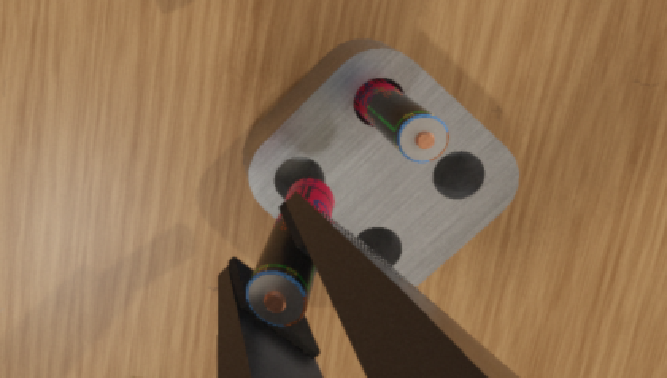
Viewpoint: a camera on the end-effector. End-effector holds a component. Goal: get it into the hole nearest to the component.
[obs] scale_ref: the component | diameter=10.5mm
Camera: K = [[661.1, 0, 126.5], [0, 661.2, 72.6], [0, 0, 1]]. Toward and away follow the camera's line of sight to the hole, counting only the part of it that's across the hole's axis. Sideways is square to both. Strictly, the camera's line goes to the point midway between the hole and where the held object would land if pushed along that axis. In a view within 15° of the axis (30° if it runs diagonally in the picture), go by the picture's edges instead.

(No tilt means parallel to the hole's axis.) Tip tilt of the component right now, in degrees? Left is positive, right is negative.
-17°
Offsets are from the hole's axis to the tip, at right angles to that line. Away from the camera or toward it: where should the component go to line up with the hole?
Away from it
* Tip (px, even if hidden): (311,198)
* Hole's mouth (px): (299,180)
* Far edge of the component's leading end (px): (320,218)
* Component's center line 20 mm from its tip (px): (297,237)
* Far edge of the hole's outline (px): (310,201)
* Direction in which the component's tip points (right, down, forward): [0.39, -0.22, 0.89]
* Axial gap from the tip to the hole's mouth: 19 mm
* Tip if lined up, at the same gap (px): (314,209)
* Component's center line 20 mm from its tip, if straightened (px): (331,238)
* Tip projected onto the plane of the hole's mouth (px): (296,170)
